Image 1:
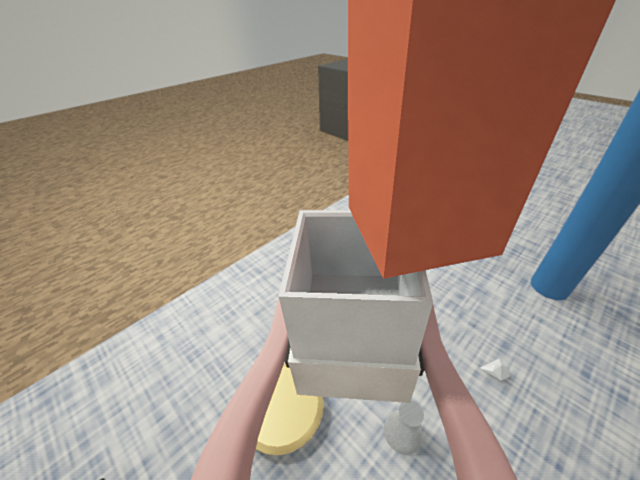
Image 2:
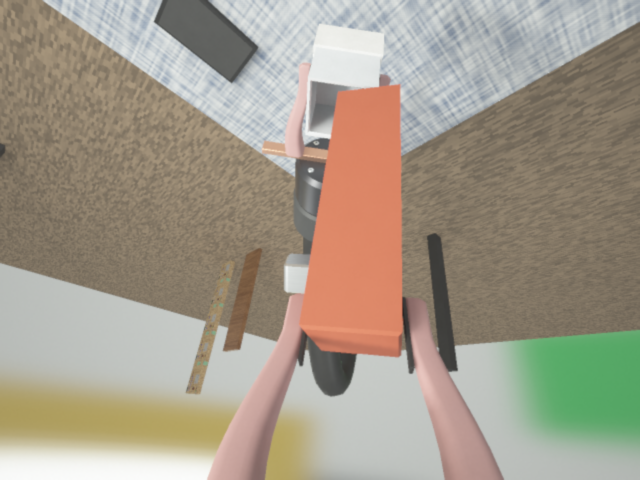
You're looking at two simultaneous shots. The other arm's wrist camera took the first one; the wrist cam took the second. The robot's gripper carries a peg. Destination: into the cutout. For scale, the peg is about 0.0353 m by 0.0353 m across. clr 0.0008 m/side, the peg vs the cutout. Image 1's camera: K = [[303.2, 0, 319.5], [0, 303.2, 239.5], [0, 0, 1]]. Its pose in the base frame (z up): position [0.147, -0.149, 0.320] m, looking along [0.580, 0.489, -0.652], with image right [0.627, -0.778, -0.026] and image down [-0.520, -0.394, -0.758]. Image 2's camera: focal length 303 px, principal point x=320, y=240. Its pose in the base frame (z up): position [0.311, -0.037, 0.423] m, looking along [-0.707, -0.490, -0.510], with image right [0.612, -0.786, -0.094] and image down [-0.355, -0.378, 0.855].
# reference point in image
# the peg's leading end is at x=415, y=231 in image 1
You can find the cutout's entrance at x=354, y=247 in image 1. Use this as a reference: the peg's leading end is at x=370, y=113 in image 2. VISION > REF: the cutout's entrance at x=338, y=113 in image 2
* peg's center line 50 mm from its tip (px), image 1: x=448, y=52
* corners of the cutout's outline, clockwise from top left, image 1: x=305, y=214, x=405, y=214, x=422, y=294, x=288, y=289
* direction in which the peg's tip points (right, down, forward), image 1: [0.06, 0.76, 0.65]
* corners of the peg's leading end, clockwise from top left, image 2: x=340, y=92, x=398, y=85, x=398, y=132, x=348, y=137
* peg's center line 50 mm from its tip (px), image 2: x=366, y=172
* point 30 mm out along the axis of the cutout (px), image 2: x=333, y=145
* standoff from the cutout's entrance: 2.6 mm
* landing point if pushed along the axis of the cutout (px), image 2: x=370, y=110
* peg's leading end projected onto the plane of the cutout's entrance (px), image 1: x=414, y=237
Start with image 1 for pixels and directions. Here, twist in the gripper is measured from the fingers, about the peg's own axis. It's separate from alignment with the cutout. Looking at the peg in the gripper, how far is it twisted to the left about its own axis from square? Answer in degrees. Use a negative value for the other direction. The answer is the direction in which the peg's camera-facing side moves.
-7
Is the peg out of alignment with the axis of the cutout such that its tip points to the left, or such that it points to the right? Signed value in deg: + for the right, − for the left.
0
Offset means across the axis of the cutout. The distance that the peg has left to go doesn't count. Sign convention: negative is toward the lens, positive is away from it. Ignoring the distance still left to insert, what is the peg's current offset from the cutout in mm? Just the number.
7.9
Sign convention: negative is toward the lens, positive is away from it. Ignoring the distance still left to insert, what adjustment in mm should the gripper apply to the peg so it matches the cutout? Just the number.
-7.9
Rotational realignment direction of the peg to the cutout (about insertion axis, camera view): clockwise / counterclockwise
clockwise
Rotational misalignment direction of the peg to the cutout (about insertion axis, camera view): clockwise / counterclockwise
counterclockwise
